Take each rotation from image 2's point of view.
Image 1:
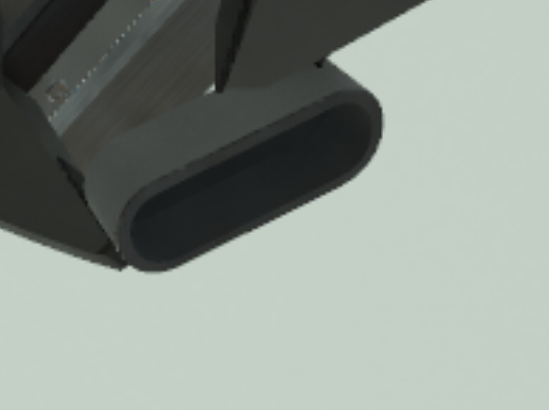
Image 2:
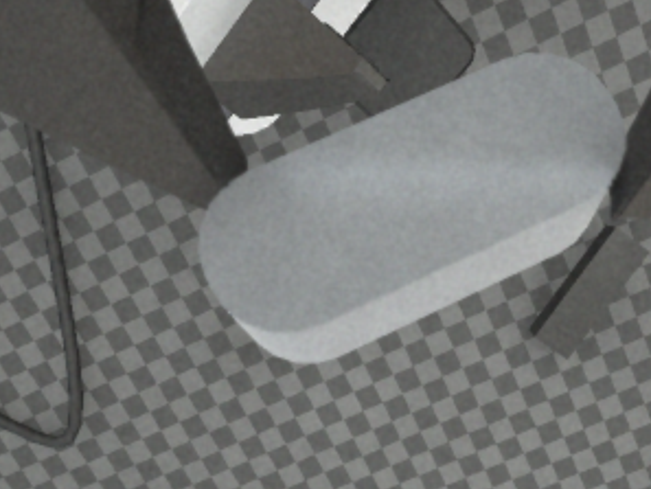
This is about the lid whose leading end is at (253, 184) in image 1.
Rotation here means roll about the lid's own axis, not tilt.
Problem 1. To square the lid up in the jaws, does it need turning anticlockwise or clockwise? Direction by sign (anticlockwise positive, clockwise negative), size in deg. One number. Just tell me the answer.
-27
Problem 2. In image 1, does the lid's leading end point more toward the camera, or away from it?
toward
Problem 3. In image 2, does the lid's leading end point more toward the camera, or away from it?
away
